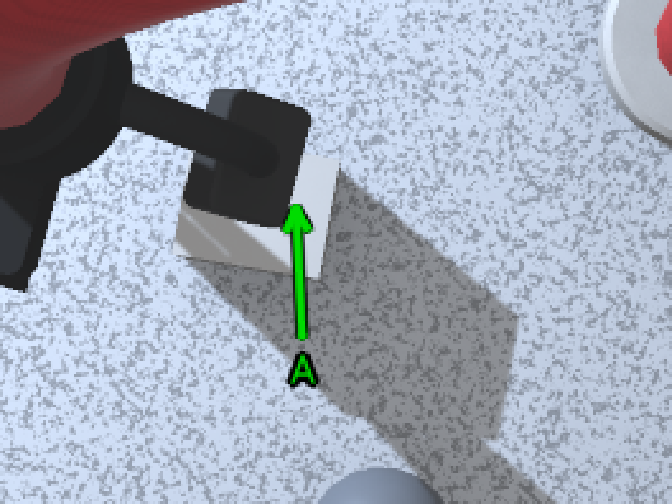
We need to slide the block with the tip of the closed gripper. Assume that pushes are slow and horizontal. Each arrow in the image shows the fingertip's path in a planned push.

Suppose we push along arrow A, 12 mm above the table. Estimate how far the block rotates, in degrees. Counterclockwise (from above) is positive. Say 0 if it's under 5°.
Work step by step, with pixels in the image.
The push goes from (302, 336) to (296, 208).
In the image, it goes mostly up.
The center of mass is at (259, 210).
The push's line passes right of the center of mass.
Pushing up, right of the center of mass, turns it counterclockwise.
Answer: 40
